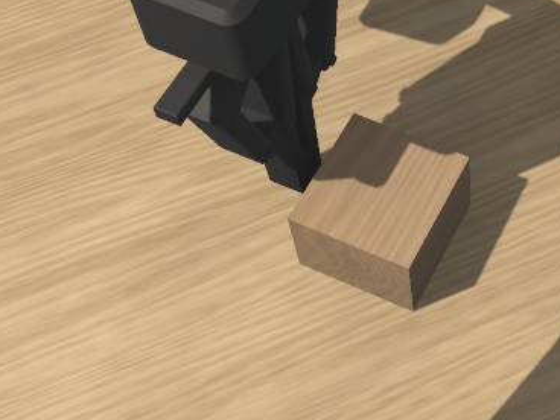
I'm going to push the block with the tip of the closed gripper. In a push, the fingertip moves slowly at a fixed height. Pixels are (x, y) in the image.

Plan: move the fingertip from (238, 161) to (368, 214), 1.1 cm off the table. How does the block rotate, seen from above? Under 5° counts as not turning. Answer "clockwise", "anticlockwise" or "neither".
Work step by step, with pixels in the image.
In the image, it goes mostly right.
The center of mass is at (383, 211). Projected to the push's height, it's at (384, 220).
The push's line passes through the center of mass.
Pushing right, through the center of mass, slides it with almost no turn.
Answer: neither
